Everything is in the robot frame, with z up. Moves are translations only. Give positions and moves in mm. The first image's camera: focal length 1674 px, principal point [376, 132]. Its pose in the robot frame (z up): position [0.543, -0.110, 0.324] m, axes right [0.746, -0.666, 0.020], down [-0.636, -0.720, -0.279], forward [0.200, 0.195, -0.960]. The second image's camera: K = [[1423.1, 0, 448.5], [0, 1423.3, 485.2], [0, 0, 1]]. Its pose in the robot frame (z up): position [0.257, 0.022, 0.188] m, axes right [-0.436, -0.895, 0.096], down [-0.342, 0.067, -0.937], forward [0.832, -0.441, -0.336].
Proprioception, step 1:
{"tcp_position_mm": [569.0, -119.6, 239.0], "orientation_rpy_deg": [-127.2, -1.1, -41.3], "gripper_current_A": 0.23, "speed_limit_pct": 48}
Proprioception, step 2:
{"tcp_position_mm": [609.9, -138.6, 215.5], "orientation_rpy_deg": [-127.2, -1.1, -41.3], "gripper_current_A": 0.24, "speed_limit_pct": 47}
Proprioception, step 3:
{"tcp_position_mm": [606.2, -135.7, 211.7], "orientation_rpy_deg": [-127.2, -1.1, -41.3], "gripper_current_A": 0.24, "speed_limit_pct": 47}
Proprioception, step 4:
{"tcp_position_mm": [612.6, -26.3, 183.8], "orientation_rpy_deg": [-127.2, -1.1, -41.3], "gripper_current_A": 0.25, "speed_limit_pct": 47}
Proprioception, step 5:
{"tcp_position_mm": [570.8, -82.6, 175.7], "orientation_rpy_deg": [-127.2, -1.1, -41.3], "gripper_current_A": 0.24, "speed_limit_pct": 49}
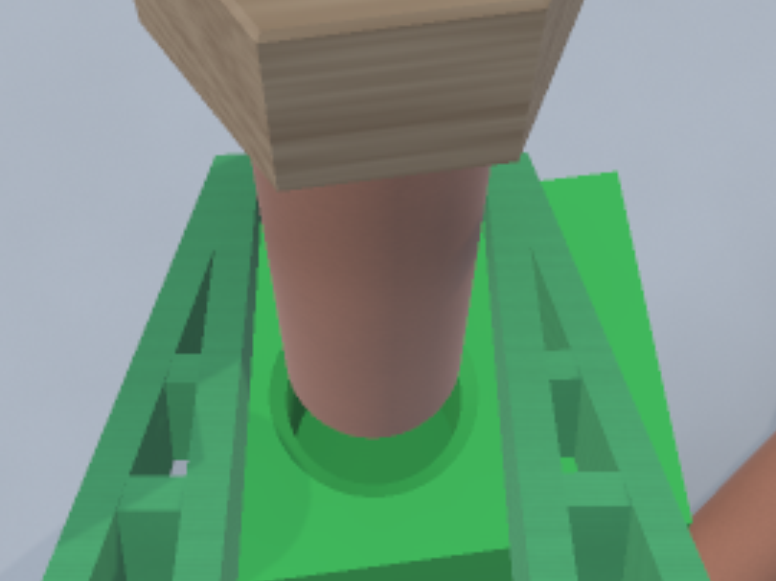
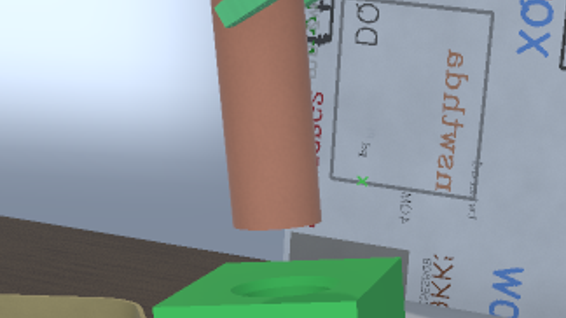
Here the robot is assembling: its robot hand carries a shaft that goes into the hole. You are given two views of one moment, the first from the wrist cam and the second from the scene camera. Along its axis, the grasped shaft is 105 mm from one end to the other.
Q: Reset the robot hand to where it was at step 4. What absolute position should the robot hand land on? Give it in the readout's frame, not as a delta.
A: [612.6, -26.3, 183.8]
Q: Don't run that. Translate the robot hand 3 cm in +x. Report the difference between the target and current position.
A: [30.0, 0.0, 0.0]
